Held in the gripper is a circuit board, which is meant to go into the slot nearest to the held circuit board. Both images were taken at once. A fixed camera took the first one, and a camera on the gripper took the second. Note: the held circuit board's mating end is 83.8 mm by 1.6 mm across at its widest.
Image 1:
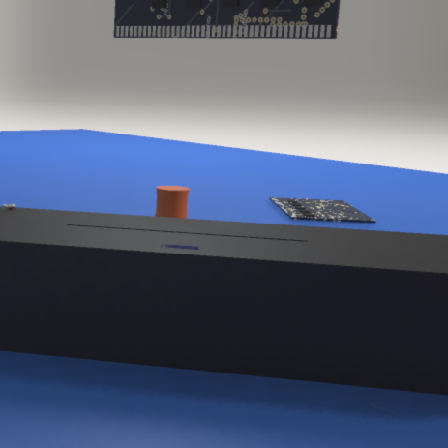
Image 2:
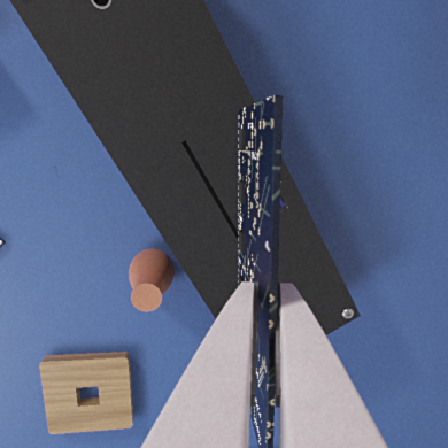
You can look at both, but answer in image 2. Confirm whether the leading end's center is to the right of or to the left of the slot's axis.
left

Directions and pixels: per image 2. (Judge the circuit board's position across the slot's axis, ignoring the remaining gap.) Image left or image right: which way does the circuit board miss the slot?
Image left

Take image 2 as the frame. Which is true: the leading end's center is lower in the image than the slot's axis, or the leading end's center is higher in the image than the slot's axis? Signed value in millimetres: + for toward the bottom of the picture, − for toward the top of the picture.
-5

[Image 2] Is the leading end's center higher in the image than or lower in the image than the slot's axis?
higher

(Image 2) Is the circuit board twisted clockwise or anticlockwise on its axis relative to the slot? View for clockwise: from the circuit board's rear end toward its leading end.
clockwise

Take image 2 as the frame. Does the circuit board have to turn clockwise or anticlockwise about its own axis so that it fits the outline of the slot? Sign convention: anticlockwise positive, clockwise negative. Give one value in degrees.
29

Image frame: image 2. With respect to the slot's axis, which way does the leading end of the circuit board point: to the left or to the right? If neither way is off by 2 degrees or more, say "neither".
neither

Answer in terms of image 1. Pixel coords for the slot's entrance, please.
(183, 232)

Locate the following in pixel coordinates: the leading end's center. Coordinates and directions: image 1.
(214, 38)

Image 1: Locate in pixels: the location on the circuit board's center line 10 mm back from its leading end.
(216, 7)

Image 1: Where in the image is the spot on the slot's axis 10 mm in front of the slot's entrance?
(185, 204)

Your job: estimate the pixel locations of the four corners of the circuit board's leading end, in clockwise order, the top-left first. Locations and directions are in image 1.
(117, 37), (328, 38), (330, 38), (120, 37)

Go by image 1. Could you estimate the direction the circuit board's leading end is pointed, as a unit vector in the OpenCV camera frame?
[-0.03, 0.98, 0.20]

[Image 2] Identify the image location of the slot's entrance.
(231, 225)

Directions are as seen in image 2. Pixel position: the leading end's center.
(240, 250)

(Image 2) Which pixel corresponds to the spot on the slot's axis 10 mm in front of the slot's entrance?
(233, 229)

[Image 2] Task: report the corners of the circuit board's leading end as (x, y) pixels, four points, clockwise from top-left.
(238, 117), (243, 117), (242, 362), (238, 362)

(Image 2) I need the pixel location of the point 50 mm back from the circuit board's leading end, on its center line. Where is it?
(269, 305)

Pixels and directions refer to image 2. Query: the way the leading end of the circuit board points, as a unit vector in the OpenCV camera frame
[-0.19, -0.31, 0.93]

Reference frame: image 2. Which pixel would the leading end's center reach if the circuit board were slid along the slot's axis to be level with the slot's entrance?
(223, 214)

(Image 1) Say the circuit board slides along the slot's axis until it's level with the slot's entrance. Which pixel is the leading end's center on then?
(201, 233)

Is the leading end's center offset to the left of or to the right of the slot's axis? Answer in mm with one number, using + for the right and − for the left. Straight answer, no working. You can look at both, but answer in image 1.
6

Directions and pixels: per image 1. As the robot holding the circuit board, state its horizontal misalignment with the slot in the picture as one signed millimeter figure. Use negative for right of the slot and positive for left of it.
-6 mm
